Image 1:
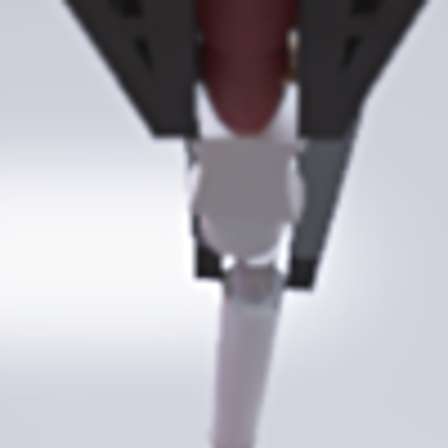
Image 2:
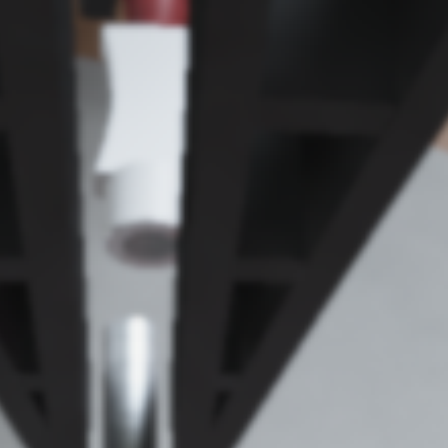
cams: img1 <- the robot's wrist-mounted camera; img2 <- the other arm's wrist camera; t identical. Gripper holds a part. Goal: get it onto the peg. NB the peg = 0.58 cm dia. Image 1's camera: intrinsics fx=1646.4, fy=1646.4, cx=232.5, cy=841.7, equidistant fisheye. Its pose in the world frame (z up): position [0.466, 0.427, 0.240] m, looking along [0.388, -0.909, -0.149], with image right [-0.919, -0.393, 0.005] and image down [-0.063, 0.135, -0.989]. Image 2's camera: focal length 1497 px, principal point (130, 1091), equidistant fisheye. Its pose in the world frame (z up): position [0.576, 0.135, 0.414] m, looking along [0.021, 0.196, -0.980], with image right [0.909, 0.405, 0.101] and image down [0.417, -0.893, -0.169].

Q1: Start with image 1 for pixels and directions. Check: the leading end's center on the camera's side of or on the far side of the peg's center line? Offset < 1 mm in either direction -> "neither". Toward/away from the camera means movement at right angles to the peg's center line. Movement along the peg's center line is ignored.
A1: camera's side

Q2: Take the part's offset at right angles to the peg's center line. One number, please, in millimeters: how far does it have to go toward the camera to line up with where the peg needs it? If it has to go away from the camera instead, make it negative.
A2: -2.1 mm

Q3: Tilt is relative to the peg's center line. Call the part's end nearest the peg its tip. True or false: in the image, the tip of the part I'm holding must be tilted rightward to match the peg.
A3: False

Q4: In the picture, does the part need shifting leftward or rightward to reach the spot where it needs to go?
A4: It needs shifting rightward.

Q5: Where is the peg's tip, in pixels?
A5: (258, 243)

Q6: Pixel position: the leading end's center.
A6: (244, 222)

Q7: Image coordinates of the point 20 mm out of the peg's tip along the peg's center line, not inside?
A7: (266, 188)

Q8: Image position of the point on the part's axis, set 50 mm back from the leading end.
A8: (246, 40)

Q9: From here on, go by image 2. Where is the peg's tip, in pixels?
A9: (130, 332)

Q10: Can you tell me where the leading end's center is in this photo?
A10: (148, 246)

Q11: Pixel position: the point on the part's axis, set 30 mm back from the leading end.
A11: (155, 57)

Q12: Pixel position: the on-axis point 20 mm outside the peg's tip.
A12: (130, 189)

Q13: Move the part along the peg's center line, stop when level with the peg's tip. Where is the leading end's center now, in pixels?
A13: (149, 342)

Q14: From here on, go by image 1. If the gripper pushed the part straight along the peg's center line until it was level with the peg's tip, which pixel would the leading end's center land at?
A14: (240, 257)
